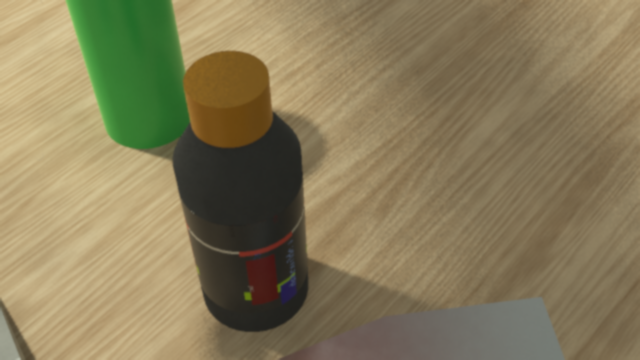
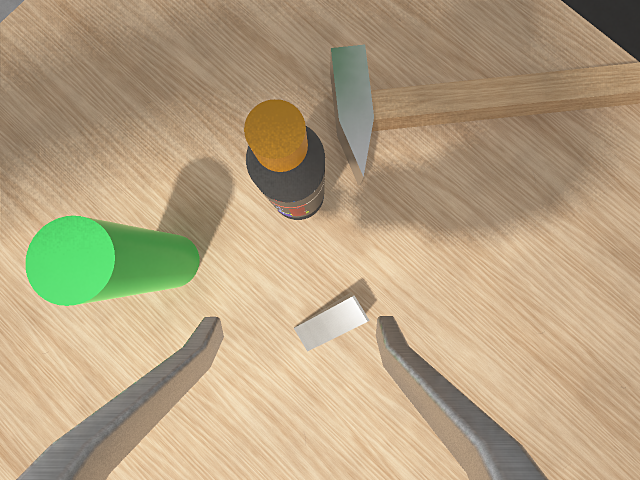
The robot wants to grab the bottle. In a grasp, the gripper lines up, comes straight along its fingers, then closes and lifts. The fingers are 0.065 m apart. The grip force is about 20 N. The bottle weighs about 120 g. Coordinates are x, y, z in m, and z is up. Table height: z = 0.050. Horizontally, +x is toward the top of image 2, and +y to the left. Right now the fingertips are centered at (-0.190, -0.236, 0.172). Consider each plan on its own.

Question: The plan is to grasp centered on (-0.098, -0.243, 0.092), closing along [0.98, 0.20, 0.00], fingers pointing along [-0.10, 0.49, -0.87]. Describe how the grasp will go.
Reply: It slips out as the fingers close.

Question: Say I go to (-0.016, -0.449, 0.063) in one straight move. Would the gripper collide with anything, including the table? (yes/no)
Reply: yes

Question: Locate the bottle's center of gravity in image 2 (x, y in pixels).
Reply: (291, 175)

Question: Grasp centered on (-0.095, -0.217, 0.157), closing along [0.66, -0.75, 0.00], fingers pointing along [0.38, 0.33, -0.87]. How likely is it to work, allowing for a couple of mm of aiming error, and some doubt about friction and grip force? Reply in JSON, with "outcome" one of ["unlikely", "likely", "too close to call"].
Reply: {"outcome": "likely"}

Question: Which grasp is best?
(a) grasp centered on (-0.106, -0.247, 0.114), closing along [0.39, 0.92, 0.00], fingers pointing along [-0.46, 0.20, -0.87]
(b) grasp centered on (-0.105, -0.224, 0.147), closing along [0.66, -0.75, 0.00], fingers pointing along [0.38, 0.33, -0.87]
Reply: (b)

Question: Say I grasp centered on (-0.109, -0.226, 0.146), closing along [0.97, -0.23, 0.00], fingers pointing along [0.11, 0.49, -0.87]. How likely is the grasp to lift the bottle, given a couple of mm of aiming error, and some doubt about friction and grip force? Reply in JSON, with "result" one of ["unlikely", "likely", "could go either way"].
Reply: {"result": "likely"}

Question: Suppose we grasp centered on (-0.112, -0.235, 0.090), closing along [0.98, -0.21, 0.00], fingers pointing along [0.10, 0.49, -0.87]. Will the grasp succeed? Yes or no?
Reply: Yes

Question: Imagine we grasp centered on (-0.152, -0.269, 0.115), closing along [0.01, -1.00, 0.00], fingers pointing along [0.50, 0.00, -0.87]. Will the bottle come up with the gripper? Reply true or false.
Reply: false

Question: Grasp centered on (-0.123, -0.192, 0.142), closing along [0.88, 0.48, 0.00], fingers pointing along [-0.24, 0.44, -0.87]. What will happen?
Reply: The fingers miss it, and close on air.

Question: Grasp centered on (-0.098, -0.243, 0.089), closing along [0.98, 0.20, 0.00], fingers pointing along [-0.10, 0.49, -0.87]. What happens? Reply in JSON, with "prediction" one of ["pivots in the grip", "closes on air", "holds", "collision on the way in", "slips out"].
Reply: {"prediction": "slips out"}
